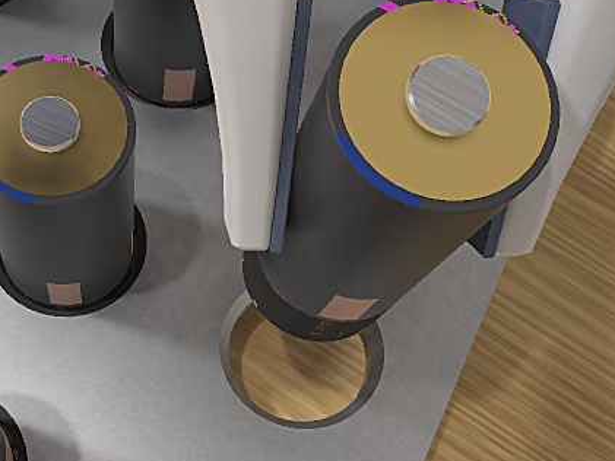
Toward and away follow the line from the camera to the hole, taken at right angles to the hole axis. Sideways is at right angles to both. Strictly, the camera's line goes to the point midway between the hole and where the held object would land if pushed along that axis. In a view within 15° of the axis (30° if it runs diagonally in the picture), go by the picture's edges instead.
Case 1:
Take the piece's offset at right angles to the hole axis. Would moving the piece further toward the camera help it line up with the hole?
Yes
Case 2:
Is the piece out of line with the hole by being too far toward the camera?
No
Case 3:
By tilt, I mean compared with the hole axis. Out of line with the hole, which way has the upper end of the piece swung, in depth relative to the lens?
Toward the lens
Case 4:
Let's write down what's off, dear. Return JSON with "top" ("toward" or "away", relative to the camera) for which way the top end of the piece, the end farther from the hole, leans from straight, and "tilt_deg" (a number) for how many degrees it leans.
{"top": "toward", "tilt_deg": 3}
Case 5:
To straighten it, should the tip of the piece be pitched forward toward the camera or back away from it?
The tip should be pitched forward toward the camera.
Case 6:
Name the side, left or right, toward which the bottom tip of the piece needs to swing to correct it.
right
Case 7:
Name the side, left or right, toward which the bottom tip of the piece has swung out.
left
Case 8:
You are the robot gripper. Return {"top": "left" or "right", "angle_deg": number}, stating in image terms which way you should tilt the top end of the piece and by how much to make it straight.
{"top": "left", "angle_deg": 4}
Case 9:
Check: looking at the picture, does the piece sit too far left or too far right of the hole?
Too far left
